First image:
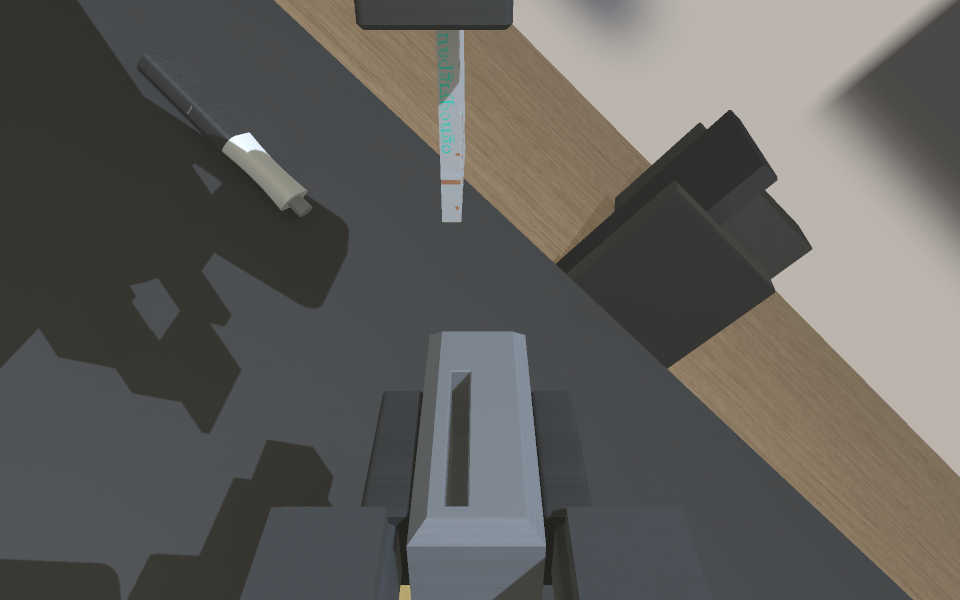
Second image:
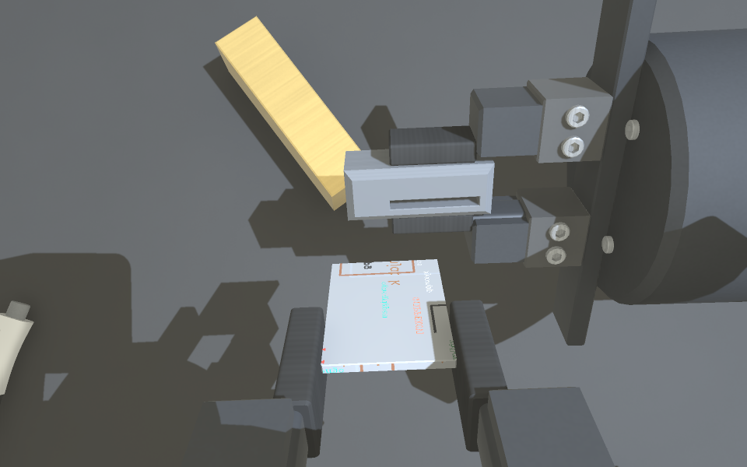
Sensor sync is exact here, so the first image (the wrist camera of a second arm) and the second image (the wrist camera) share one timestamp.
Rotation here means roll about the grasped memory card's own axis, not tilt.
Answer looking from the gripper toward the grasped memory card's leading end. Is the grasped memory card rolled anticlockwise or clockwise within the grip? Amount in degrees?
0.0°

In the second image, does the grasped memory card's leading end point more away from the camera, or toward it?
Away
